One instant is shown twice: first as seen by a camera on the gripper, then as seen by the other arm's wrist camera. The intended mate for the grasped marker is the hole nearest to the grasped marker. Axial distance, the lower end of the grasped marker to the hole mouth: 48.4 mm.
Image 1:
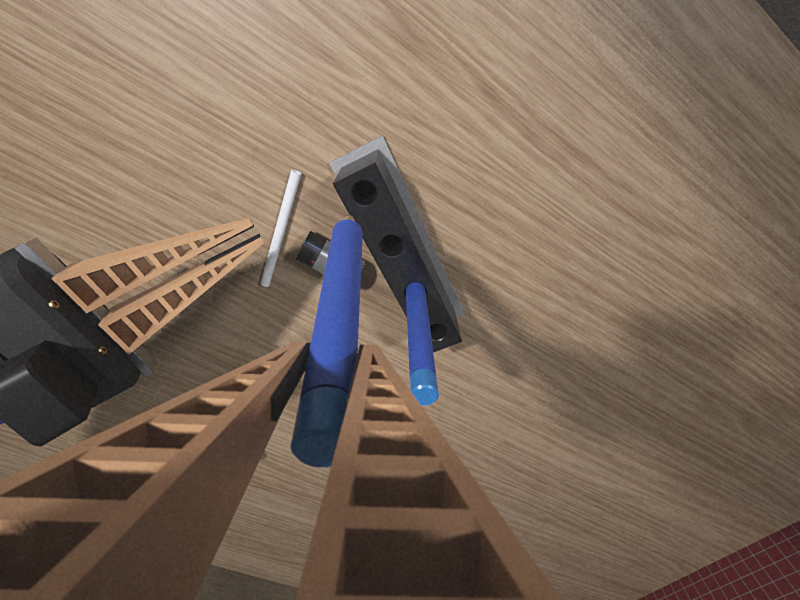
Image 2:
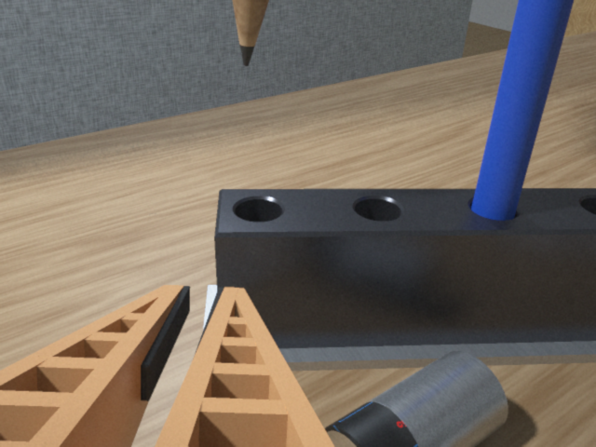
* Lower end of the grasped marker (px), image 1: [349, 215]
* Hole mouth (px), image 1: [364, 193]
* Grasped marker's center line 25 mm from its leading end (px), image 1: [347, 235]
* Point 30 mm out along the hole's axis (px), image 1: [360, 207]
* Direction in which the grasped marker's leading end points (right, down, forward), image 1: [-0.06, -0.57, 0.82]
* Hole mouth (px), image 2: [258, 208]
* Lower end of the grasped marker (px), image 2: [246, 65]
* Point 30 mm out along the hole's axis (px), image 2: [258, 123]
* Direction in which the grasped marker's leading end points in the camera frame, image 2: [-0.11, 0.86, 0.50]
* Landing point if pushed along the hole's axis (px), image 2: [248, 213]
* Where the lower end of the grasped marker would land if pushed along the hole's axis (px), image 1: [357, 190]
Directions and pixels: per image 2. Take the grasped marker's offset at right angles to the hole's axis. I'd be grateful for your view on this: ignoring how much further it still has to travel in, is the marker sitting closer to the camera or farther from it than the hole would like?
closer
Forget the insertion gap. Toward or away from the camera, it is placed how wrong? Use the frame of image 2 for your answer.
Too much toward the camera
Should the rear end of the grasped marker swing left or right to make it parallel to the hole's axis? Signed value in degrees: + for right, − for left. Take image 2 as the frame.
-5
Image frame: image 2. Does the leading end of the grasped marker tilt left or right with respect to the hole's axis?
Left
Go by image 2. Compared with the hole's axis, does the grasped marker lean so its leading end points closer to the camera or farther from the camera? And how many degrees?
1 deg closer
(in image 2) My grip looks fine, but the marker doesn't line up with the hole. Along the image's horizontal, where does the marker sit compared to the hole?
To the left of it.
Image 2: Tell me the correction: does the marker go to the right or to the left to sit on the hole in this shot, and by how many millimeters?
To the right, 3.5 millimeters
